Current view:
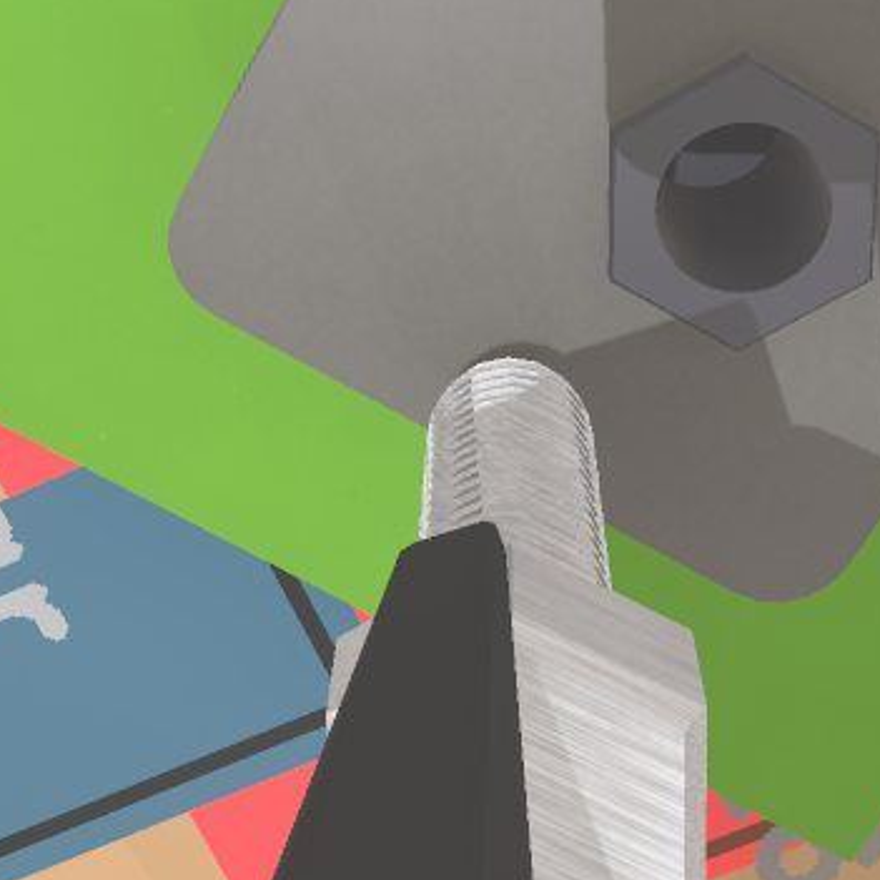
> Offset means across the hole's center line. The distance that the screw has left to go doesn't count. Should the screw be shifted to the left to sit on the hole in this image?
No
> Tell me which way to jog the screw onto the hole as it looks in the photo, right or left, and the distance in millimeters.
Right, 26 millimeters
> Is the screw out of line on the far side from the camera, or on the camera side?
On the far side from the camera, 15 mm.
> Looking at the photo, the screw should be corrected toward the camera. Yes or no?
Yes
